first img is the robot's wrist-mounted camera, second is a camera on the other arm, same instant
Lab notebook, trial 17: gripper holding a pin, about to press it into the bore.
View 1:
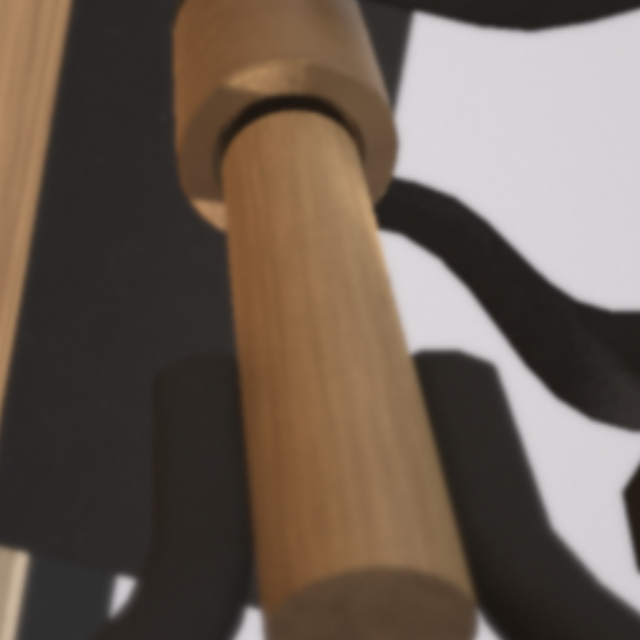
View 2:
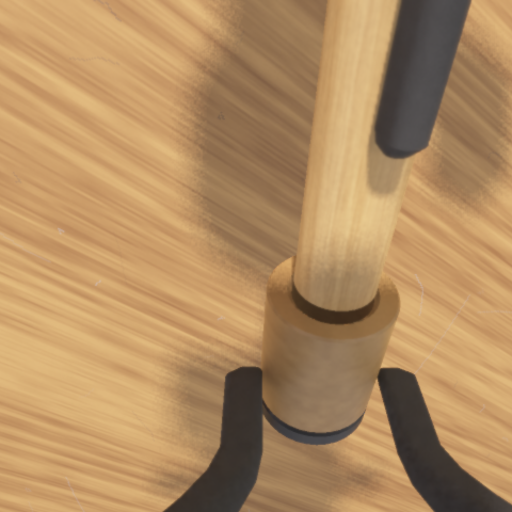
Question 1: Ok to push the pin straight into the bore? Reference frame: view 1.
Yes. It's lined up and straight, so slide it straight in.
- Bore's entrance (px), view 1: [288, 159]
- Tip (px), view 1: [290, 170]
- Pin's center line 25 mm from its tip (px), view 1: [319, 337]
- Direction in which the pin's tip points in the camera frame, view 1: [-0.03, -0.60, 0.80]
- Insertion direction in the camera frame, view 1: [-0.03, -0.60, 0.80]
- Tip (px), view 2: [335, 281]
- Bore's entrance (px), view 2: [333, 291]
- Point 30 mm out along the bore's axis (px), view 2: [370, 109]
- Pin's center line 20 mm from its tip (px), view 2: [358, 168]
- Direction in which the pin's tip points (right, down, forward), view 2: [-0.05, 0.69, 0.72]
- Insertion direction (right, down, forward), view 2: [-0.05, 0.69, 0.72]
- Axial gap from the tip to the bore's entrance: 2.1 mm
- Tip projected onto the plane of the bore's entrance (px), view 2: [333, 291]
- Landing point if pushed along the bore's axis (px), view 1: [288, 159]
